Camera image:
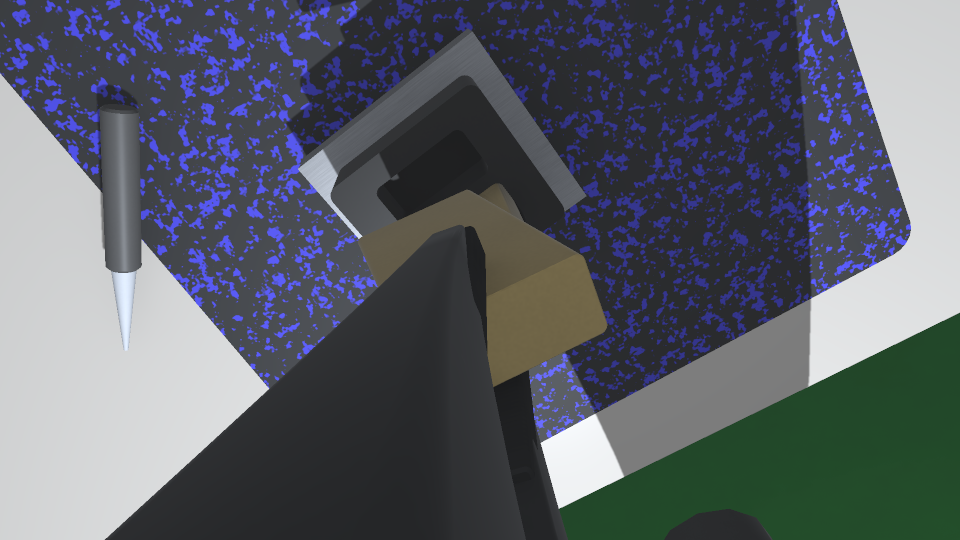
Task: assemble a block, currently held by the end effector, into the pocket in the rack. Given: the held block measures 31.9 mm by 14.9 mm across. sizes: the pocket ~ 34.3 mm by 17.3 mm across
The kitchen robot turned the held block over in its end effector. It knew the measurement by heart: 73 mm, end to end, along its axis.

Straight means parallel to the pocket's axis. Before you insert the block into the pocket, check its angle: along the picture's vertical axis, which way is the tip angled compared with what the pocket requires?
Down
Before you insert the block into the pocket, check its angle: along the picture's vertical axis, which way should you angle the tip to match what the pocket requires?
Up
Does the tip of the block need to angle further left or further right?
Further right
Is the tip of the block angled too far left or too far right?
Too far left
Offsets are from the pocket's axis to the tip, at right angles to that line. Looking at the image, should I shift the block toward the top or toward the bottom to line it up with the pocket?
Shift it toward the top of the image.
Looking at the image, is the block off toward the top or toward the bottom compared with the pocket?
It's off toward the bottom of the image.
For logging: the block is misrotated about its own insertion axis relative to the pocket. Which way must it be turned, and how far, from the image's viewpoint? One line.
counterclockwise 15.6 degrees
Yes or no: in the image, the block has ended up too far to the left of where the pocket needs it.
Yes
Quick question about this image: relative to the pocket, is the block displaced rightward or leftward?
It's displaced leftward.
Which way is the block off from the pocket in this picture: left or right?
left
